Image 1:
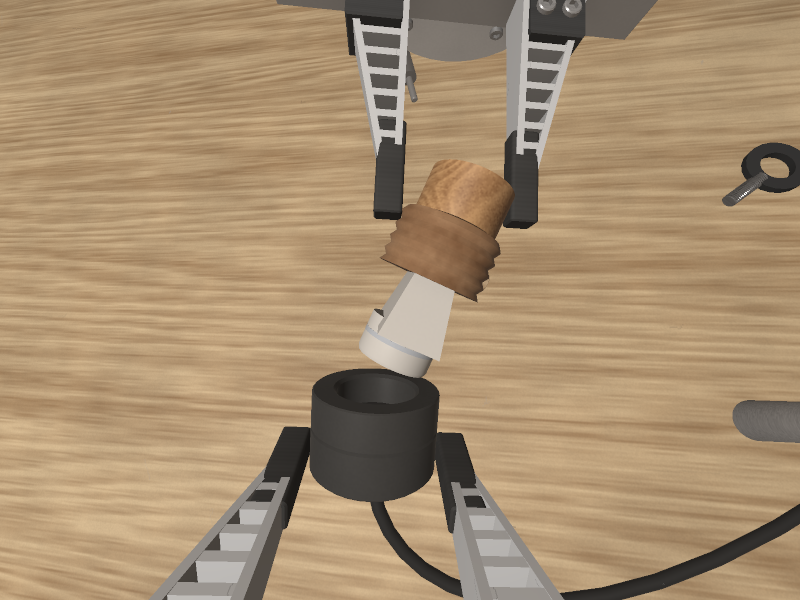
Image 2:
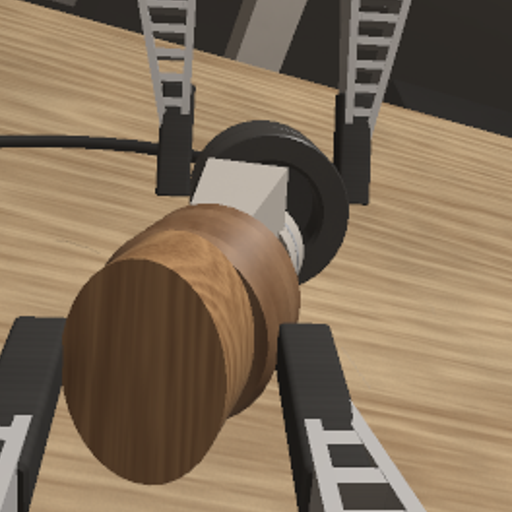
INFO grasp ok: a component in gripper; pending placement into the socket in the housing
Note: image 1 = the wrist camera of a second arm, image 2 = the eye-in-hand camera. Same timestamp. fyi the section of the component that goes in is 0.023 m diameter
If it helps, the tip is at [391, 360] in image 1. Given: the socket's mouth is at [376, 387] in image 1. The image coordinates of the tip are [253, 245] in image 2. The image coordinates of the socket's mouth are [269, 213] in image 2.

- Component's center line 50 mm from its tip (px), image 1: [459, 212]
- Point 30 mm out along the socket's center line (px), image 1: [382, 287]
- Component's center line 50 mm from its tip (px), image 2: [165, 344]
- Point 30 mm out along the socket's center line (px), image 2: [288, 257]
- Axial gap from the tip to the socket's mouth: 0.69 cm
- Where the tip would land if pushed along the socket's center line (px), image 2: [251, 235]
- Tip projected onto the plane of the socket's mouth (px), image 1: [389, 381]
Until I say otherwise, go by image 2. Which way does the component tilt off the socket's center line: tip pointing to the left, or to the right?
Right
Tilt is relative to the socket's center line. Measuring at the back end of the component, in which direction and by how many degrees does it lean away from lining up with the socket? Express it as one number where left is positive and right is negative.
+20°
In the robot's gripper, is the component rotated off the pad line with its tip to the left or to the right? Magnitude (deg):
Right, 21°
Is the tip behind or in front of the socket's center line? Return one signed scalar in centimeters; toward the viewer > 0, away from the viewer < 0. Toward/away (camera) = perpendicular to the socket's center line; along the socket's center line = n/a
-0.34
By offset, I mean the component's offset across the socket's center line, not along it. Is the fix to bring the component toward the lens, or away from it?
Toward the lens, 3.4 mm.
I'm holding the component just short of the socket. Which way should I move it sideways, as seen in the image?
Right.
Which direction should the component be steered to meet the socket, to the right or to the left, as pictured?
It should be steered to the right.
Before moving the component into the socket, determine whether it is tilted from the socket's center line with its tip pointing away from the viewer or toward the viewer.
Away
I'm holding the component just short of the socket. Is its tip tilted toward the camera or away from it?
Away from the camera.
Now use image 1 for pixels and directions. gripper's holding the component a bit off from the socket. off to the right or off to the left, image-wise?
to the right
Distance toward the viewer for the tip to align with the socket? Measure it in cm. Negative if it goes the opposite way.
+0.55
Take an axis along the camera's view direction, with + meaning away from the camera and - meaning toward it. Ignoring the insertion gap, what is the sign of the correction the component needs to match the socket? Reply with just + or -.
-
